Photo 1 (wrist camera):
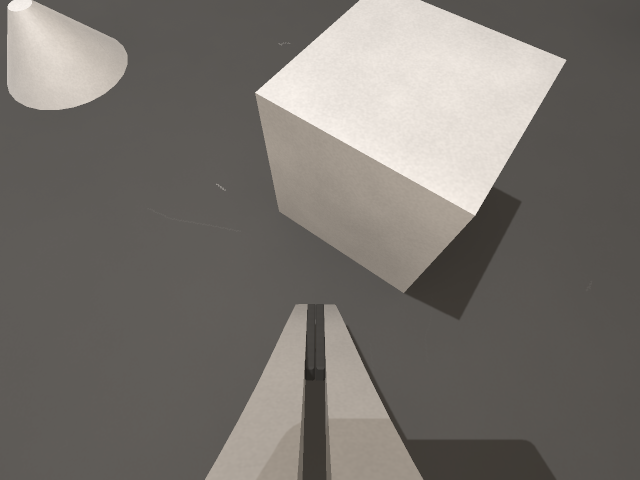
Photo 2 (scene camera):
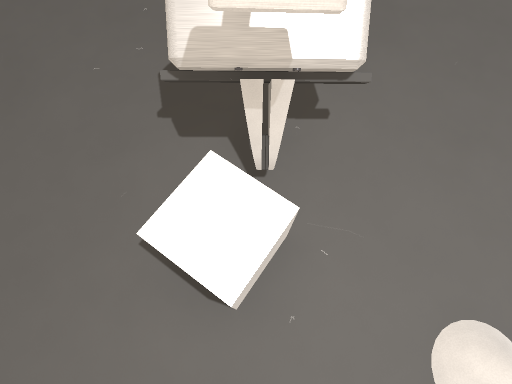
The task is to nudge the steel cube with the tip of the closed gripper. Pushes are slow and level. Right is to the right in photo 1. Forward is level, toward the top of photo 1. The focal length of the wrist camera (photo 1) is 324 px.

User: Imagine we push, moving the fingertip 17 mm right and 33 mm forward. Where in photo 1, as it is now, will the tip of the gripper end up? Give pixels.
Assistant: (364, 213)

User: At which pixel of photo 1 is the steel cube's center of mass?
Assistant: (392, 151)

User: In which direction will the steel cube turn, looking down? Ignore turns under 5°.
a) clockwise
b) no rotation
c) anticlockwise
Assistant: b

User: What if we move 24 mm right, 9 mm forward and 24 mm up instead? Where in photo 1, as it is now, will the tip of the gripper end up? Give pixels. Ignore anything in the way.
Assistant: (414, 250)

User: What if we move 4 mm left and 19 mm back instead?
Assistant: (301, 375)

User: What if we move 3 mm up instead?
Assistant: (315, 306)

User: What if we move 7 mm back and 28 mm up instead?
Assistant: (315, 313)

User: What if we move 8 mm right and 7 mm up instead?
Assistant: (343, 304)
